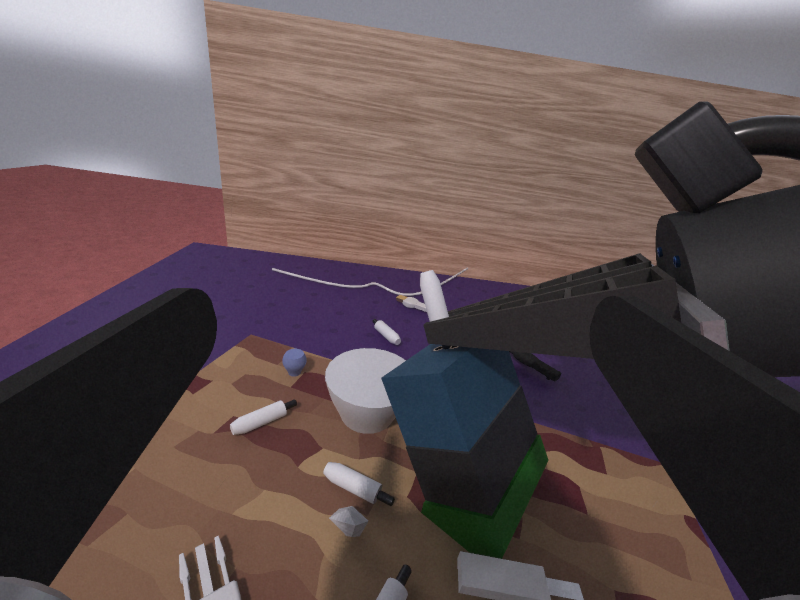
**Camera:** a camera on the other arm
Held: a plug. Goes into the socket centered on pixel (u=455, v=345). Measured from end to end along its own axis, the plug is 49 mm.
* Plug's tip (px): (447, 348)
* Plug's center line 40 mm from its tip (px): (430, 286)
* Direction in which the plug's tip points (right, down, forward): [0.27, 0.95, 0.13]
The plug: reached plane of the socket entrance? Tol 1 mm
Yes
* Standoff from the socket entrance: 1 mm
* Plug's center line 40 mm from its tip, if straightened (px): (425, 287)
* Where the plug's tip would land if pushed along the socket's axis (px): (447, 349)
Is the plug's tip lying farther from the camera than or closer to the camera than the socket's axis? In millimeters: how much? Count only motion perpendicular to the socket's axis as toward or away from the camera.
Can't tell exactly from this view: probably between 6 mm closer and 5 mm farther. A closer look or another angle would help.
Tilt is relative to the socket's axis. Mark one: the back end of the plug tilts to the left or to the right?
right
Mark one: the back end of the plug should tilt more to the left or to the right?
left
